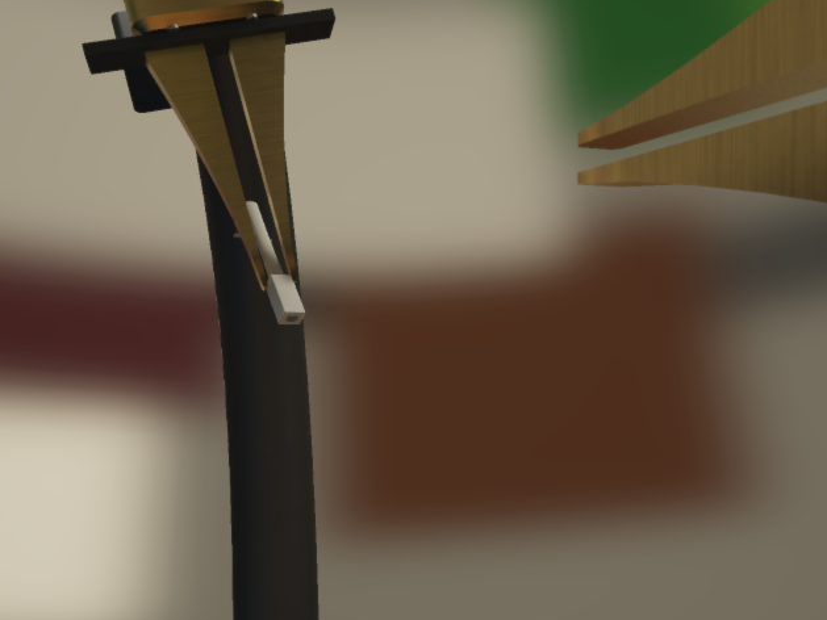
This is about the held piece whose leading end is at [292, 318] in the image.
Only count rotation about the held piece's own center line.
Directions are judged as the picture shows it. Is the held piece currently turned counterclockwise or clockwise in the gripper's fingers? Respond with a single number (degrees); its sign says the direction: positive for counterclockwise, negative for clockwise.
-22.9

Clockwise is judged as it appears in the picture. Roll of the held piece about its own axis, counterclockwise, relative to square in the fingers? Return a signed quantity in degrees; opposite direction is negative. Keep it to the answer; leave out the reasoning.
-22.9
